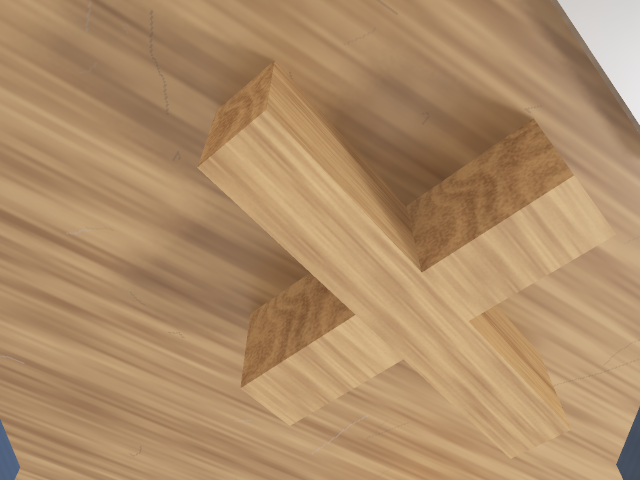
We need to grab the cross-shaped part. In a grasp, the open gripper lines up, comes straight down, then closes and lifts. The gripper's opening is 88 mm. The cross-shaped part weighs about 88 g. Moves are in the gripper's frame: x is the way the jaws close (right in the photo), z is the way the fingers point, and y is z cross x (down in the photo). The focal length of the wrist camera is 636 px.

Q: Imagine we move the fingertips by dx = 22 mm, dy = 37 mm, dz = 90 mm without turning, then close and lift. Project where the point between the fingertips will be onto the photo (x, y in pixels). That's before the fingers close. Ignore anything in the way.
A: (394, 263)

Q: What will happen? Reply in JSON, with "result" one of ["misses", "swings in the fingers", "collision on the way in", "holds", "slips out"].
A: {"result": "holds"}

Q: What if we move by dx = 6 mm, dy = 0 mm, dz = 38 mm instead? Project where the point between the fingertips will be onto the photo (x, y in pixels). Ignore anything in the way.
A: (351, 267)

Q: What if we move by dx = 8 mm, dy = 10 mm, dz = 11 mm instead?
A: (366, 410)

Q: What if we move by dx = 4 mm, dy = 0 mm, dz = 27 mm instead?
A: (343, 302)
